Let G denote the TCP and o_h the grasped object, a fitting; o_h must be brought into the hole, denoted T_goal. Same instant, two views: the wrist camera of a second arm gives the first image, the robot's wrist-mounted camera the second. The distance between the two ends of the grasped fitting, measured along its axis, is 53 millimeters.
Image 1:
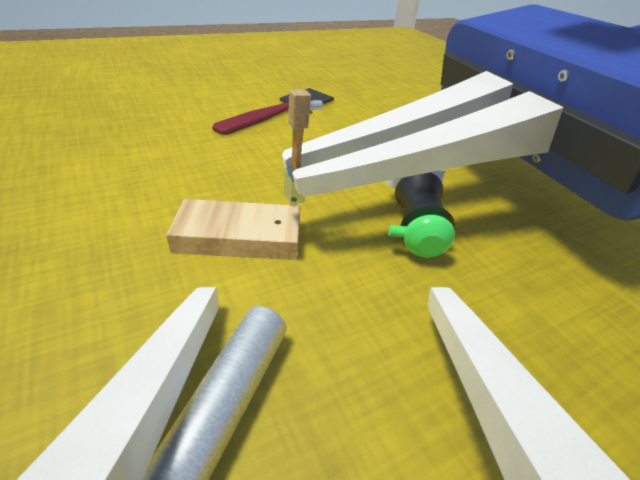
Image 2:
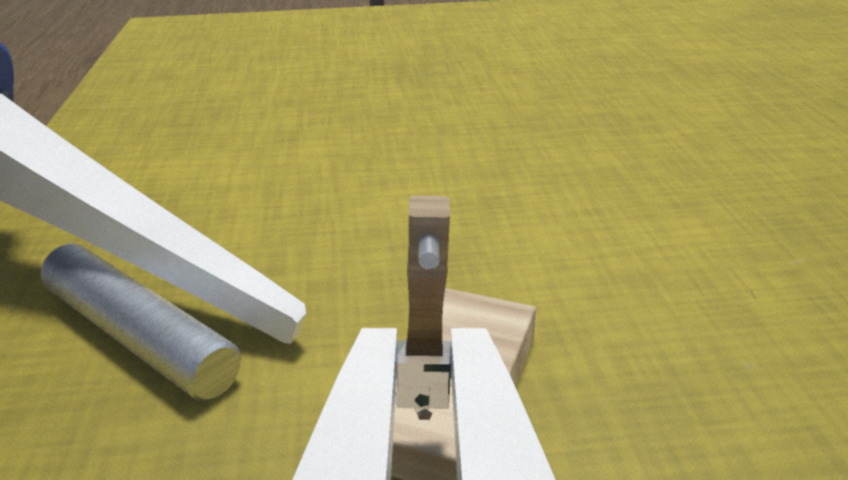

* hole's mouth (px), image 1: (277,222)
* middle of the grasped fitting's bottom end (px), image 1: (293,205)
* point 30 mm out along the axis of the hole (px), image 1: (277,168)
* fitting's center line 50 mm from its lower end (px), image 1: (299,100)
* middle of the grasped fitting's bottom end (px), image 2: (422,410)
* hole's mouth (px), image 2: (424,414)
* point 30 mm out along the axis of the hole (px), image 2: (422,314)
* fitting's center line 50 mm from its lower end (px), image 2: (428,220)
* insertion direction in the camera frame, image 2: [0.02, 0.85, 0.53]
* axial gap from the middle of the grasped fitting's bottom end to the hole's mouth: 9 mm
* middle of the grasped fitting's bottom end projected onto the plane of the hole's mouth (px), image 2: (422,439)
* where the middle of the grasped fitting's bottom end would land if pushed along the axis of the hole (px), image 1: (293,220)

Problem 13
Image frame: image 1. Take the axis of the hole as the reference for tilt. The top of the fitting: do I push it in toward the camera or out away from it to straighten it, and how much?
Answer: In toward the camera, 3 degrees

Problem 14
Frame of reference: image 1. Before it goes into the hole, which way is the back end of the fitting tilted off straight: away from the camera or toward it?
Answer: The back end is tilted 3° away from the camera.

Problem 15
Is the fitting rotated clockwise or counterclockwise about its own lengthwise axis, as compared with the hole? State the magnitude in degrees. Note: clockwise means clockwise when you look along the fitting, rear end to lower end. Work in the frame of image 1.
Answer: counterclockwise, 21°

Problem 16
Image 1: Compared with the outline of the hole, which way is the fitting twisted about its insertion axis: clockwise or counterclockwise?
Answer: It's twisted counterclockwise.

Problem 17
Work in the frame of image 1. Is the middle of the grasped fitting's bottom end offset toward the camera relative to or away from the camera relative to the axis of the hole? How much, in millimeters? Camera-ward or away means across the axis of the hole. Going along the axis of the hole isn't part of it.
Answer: away, 2 mm

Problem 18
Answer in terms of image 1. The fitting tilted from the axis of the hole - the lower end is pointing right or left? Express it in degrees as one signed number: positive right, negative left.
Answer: -1

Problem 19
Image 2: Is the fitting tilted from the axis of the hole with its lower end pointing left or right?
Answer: left

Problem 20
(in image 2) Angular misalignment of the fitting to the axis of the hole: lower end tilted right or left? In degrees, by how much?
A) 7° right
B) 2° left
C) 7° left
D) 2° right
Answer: B
